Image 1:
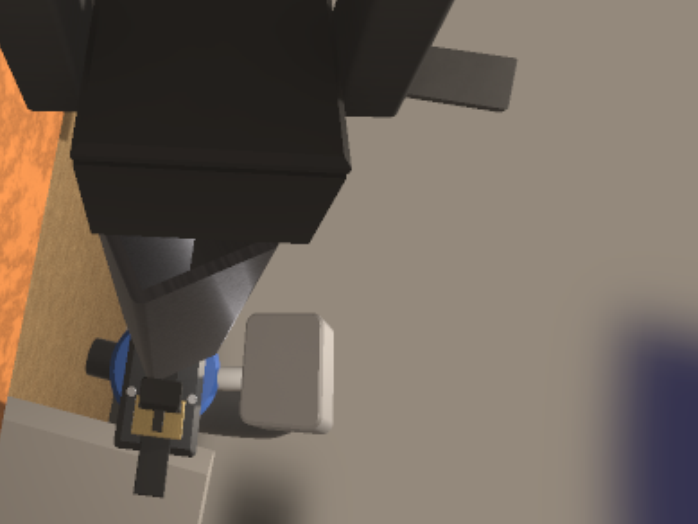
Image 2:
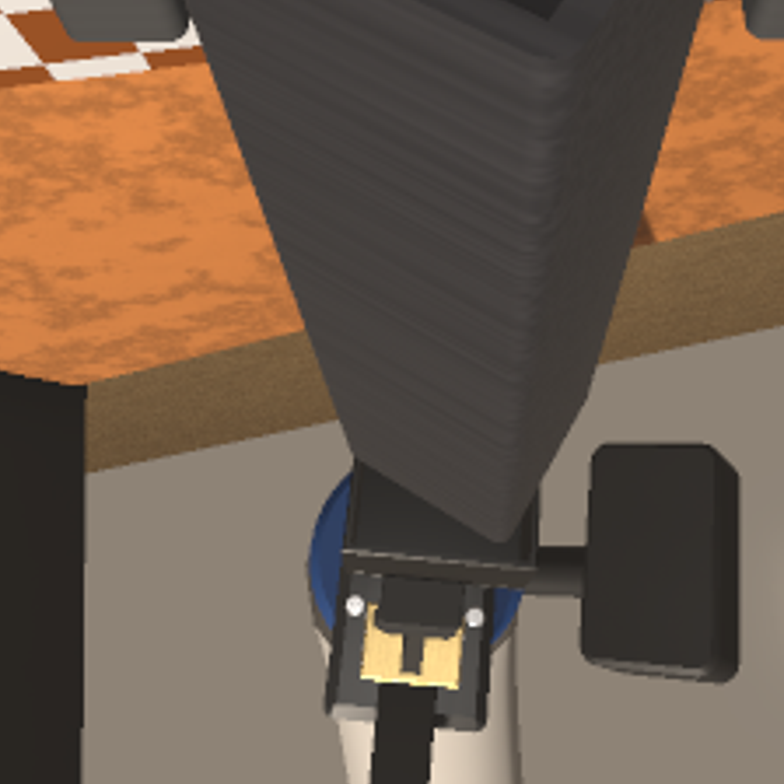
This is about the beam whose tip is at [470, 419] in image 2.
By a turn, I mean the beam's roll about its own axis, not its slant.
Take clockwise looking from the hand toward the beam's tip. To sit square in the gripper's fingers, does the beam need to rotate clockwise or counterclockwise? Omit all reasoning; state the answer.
Counterclockwise
